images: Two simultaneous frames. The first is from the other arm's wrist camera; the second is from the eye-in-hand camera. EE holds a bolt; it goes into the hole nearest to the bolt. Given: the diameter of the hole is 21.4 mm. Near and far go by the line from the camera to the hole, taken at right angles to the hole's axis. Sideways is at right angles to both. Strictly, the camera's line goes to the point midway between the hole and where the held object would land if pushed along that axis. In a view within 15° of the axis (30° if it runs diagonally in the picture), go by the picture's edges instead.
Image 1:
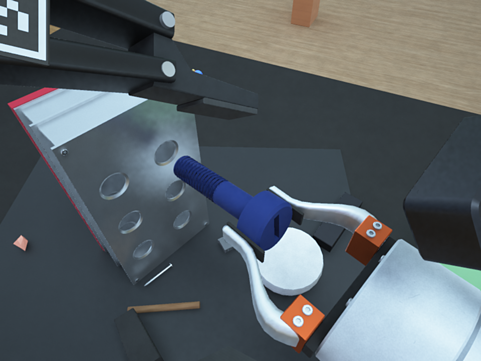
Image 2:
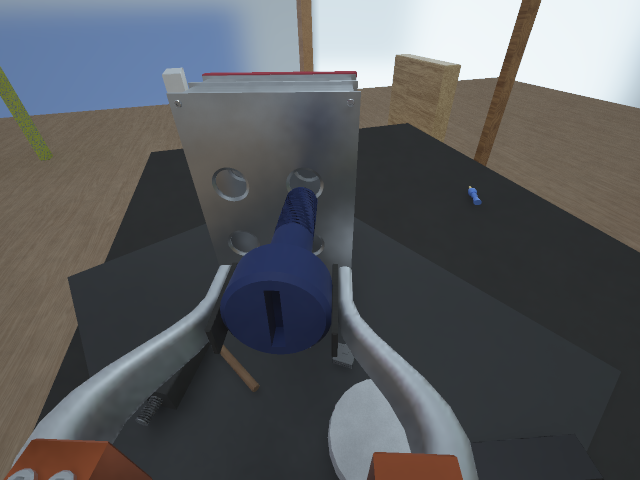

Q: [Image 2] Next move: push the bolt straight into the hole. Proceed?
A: No. Swing the bolt's back end 7 deg further from the camera, pivoting on its tip. Then guide it straight in.
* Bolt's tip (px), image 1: [182, 166]
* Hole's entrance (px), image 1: [166, 153]
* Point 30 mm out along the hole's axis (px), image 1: [189, 171]
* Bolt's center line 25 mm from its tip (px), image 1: [202, 179]
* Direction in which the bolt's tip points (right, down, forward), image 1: [-0.72, -0.44, 0.53]
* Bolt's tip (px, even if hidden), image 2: [301, 201]
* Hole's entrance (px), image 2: [304, 185]
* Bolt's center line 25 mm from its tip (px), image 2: [297, 219]
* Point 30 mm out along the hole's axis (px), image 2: [300, 208]
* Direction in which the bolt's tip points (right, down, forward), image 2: [0.03, -0.52, 0.86]
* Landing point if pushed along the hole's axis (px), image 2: [304, 185]
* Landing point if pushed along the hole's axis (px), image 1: [166, 153]
